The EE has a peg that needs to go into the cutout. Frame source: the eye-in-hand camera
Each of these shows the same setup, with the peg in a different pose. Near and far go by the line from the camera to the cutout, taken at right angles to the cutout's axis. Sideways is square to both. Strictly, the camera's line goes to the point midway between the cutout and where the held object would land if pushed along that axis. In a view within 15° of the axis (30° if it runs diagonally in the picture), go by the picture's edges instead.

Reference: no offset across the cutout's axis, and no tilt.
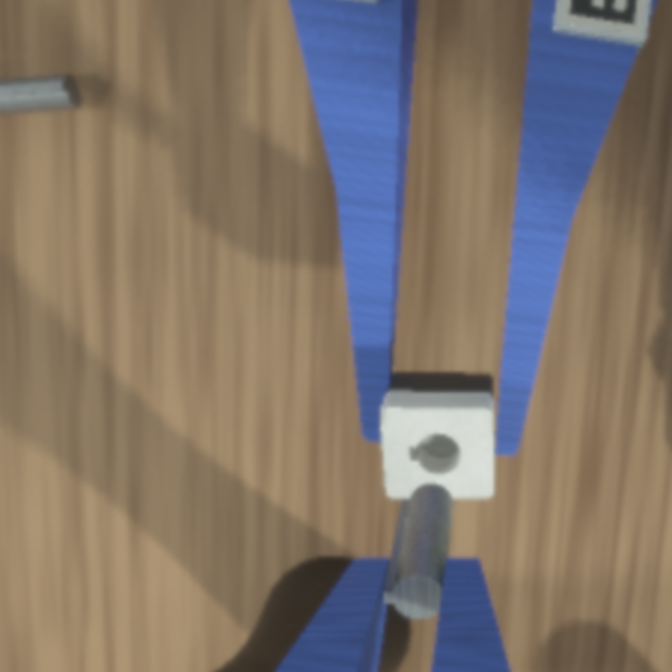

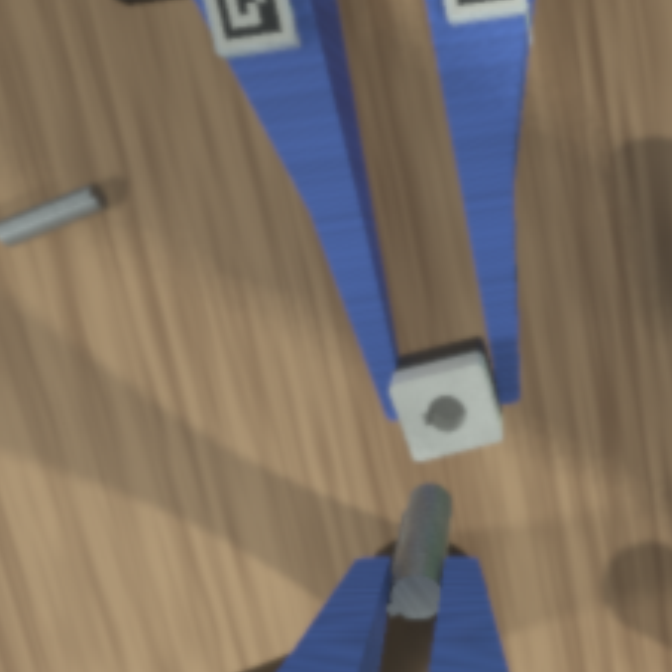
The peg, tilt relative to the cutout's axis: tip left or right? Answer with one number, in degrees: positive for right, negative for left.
0

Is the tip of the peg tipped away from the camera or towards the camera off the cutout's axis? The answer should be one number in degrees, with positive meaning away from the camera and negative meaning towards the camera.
0

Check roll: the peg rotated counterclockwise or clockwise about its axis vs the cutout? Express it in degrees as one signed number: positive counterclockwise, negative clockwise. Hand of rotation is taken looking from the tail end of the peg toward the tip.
14

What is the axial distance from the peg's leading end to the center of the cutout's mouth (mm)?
55.2 mm

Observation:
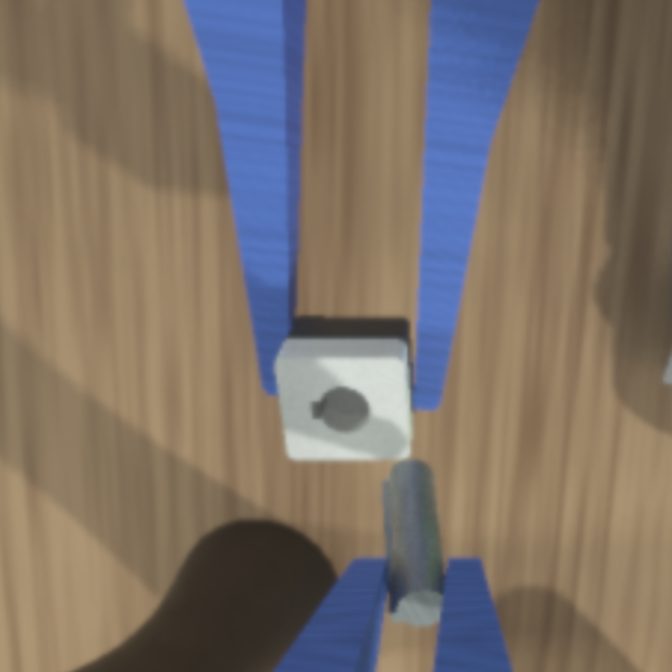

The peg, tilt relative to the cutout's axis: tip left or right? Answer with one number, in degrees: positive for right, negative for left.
-8

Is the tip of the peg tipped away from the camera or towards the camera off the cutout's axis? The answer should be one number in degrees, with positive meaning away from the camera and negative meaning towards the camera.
-9

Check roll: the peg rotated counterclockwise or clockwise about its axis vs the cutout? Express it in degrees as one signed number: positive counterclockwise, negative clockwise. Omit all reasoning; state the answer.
19

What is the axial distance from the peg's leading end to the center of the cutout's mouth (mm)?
8.8 mm

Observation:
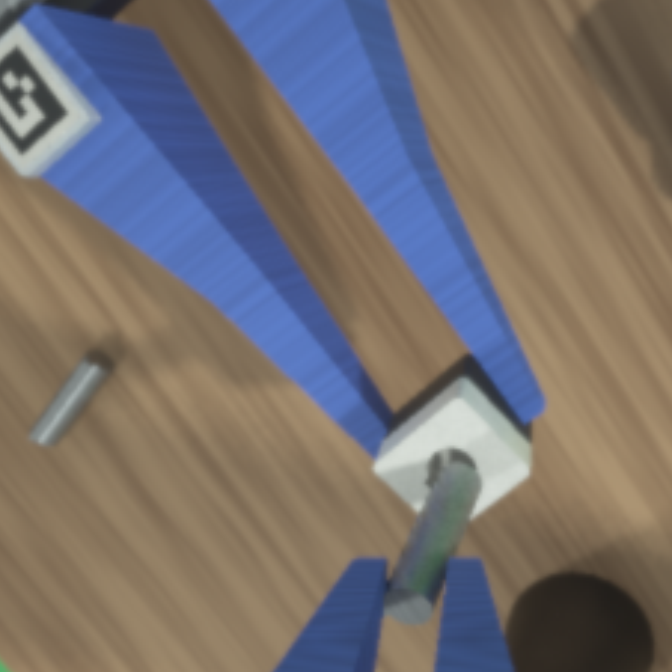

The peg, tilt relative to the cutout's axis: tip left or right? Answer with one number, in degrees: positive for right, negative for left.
8

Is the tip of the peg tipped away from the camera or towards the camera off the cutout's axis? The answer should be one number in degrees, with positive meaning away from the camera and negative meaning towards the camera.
-11

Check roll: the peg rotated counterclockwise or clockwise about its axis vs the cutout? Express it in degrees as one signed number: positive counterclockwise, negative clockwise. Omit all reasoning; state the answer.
-18

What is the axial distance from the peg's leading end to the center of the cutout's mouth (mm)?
3.1 mm

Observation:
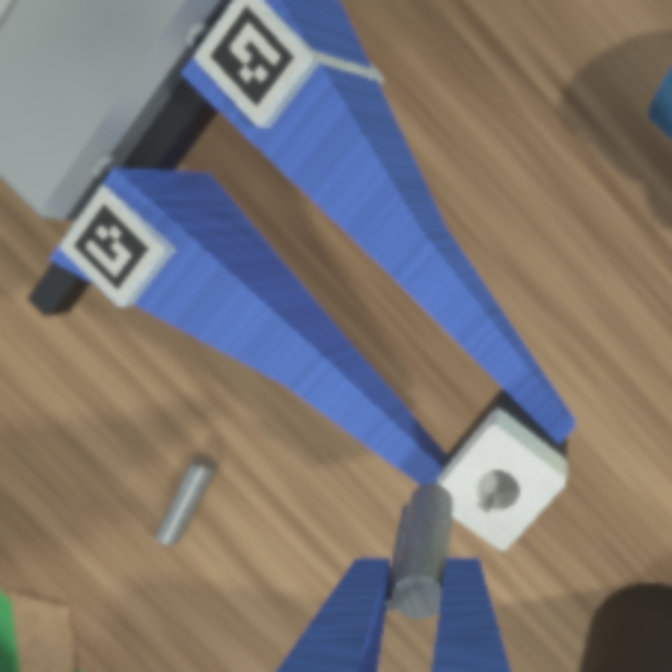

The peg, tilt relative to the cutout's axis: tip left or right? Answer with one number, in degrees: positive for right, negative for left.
-5

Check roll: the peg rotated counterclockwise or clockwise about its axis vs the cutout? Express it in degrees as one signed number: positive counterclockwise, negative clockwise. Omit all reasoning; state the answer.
-35

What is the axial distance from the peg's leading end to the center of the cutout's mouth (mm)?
22.6 mm

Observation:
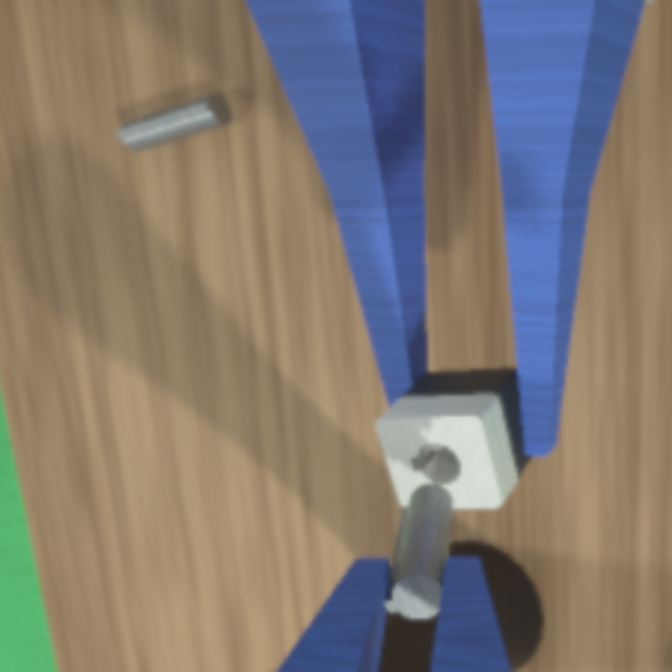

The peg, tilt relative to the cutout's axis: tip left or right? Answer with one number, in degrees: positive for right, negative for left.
-12

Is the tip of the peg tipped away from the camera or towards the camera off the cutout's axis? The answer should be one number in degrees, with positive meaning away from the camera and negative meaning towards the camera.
17

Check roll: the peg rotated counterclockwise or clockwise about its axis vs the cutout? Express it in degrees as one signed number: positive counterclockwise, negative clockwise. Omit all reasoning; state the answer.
9

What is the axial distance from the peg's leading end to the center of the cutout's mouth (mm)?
10.9 mm

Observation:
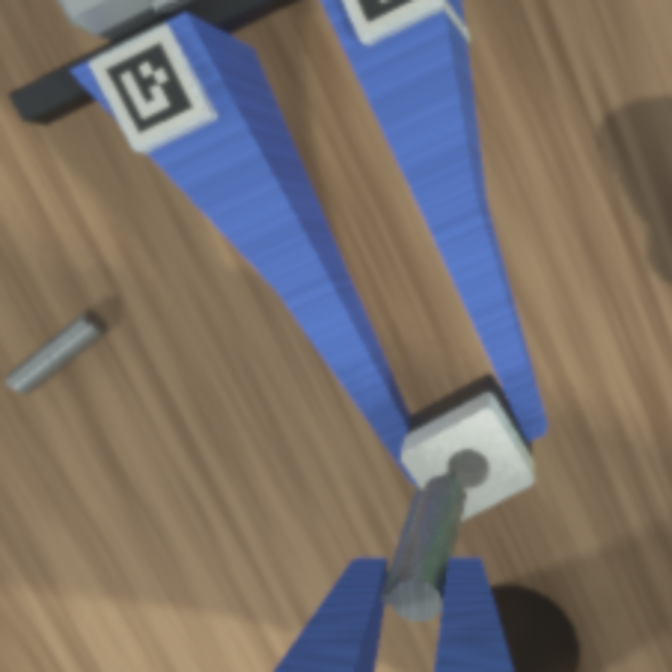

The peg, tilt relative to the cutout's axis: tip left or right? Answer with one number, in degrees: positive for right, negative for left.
4

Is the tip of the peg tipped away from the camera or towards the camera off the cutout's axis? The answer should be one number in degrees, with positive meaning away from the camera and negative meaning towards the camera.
-5

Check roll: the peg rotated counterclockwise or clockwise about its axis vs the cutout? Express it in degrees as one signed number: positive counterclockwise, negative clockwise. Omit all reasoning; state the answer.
-30

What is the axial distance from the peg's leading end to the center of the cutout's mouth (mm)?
27.8 mm
